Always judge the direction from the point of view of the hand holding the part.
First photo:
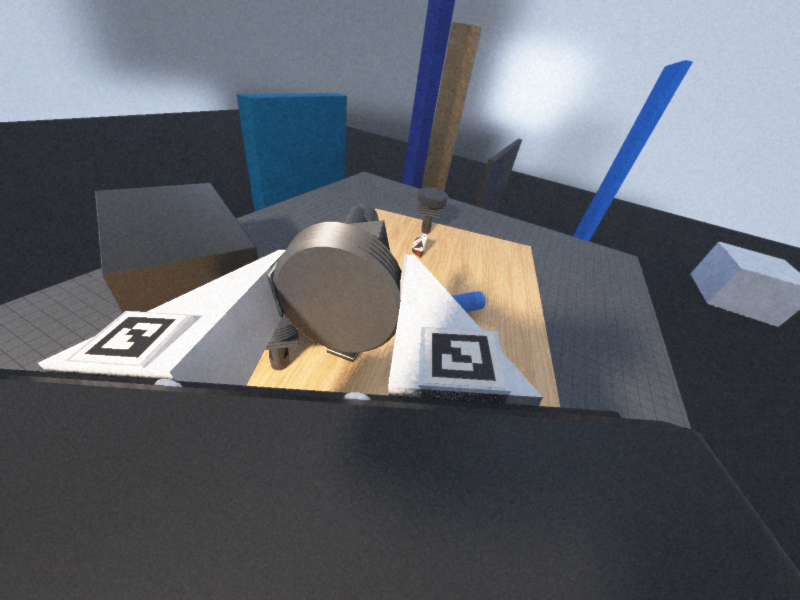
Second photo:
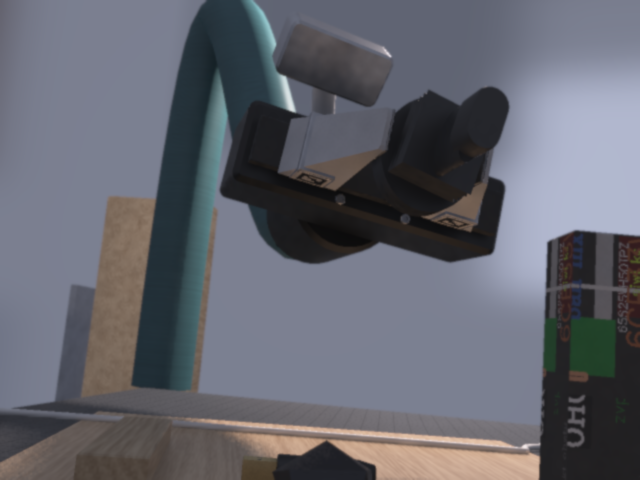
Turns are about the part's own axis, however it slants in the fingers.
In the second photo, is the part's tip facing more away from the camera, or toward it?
toward
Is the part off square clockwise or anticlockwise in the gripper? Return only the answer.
anticlockwise
